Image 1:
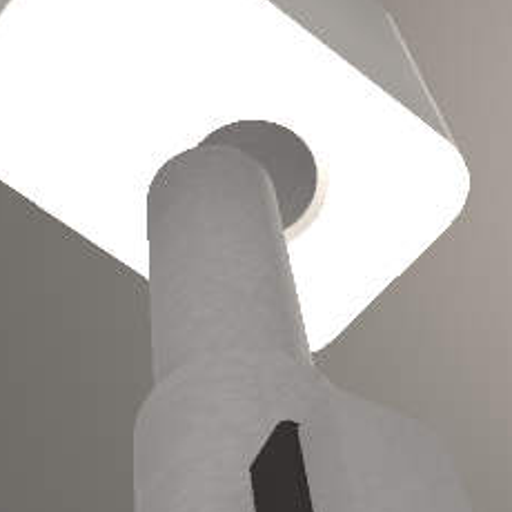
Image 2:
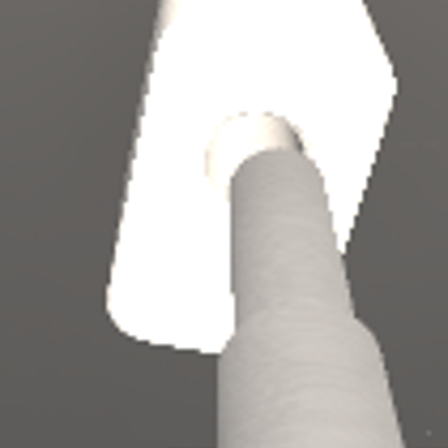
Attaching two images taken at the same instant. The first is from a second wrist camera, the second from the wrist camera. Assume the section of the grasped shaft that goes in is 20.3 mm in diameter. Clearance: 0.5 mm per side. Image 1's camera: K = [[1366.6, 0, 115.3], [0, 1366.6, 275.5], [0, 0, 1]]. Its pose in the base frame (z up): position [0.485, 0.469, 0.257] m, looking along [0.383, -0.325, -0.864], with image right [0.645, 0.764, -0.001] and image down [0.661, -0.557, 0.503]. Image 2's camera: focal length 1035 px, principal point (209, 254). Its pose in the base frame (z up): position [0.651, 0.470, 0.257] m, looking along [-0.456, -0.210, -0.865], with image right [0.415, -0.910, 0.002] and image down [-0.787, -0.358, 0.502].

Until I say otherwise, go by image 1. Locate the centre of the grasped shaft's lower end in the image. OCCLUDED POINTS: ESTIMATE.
(209, 197)

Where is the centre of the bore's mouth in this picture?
(250, 185)

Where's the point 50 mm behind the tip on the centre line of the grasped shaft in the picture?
(233, 377)

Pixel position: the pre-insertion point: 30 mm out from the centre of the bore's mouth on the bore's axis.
(269, 282)

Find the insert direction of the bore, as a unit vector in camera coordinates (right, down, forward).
[0.00, -0.50, 0.86]

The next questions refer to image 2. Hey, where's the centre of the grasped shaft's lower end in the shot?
(276, 188)

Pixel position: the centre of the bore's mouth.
(255, 166)

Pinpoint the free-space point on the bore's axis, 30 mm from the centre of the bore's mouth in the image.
(261, 238)

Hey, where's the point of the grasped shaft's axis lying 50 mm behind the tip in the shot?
(293, 324)

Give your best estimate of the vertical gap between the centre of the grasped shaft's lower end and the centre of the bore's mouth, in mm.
0.2 mm

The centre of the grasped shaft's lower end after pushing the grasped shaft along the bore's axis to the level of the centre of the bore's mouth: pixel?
(276, 188)

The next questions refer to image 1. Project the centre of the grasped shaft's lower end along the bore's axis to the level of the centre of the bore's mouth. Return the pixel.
(209, 197)
